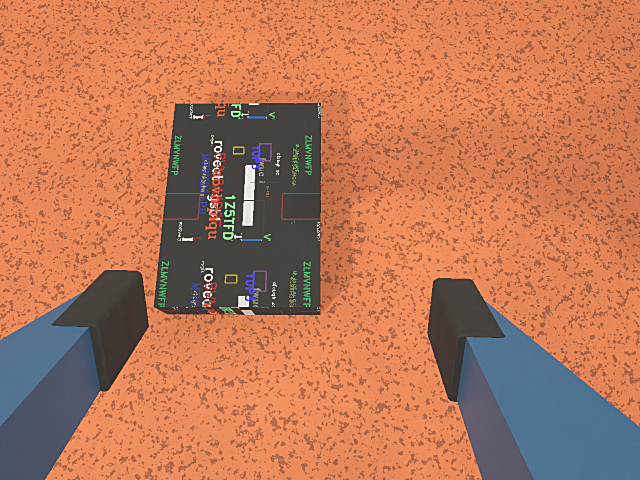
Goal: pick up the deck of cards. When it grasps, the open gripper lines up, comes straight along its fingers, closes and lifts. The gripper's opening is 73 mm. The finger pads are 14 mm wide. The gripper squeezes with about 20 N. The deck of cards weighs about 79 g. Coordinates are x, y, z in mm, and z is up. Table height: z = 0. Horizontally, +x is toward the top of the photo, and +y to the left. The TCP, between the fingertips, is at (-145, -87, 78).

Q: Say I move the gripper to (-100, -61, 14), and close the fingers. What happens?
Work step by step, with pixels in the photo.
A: Open fingertips: (147, 222) and (327, 226)
Their height above the table: 14 mm
Way in: clear.
The fingers overlap it by 11 mm from their tips.
Width at the pads: 62 mm
Once gripped, the pads press on it head-on.
Weight: about 79 g
Center of mass: (245, 206)
The pads can hold that.
Answer: It's held firmly, and lifts cleanly.
